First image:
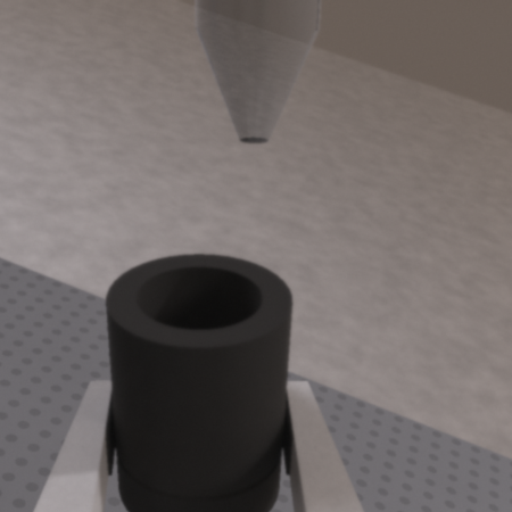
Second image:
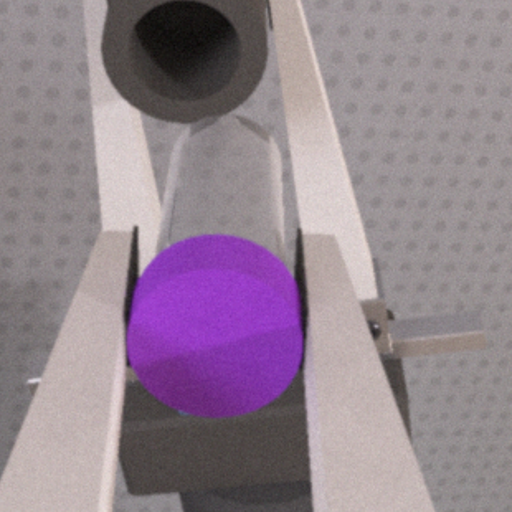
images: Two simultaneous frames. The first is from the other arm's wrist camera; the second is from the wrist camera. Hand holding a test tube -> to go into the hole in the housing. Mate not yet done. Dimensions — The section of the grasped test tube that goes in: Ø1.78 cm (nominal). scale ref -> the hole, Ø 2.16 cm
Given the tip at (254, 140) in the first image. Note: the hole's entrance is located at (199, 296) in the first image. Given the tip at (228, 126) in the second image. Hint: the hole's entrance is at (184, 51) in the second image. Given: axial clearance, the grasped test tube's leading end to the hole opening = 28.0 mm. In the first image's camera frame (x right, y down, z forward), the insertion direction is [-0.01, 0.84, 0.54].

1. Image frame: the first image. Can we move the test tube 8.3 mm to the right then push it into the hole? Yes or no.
No. That move goes the wrong way. Swing the test tube's tail end 8 degrees toward the viewer, pivoting on its tip. Move the test tube 8.3 mm to the left. Then guide it straight in.
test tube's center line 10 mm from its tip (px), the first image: (256, 71)
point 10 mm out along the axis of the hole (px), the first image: (199, 243)
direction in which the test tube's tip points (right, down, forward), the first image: [-0.01, 0.91, 0.42]
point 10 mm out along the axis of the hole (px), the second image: (182, 76)
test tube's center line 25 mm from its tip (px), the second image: (224, 190)
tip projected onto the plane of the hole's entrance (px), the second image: (228, 51)
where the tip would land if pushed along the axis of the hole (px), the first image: (248, 300)
